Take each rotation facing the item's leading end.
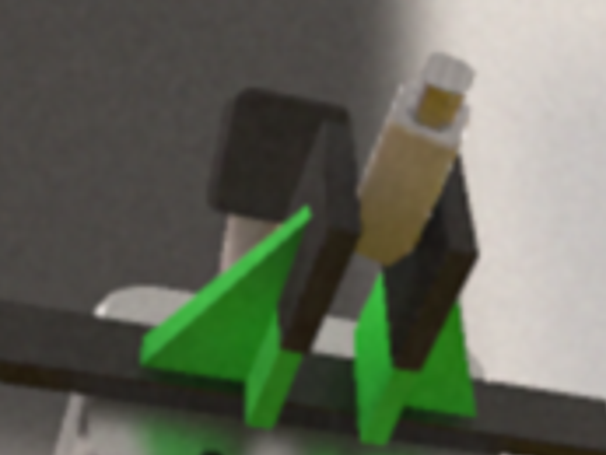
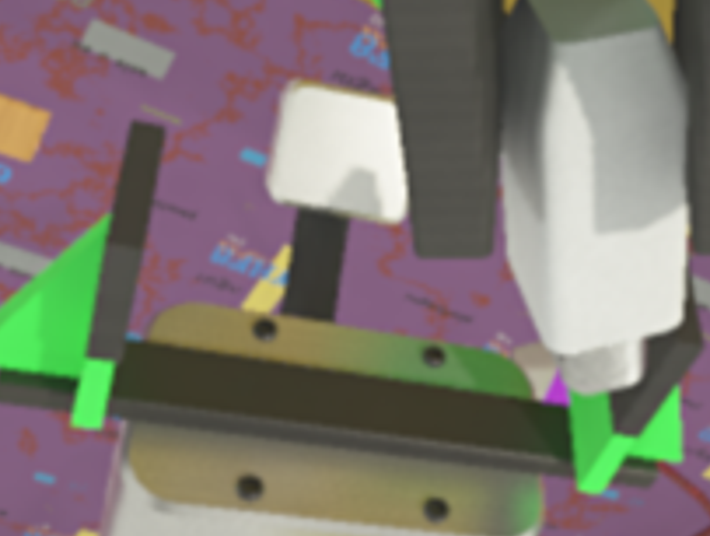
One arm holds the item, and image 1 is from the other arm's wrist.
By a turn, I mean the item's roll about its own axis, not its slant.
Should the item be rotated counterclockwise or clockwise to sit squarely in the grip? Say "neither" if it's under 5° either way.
counterclockwise
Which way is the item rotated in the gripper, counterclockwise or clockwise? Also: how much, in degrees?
clockwise, 18°
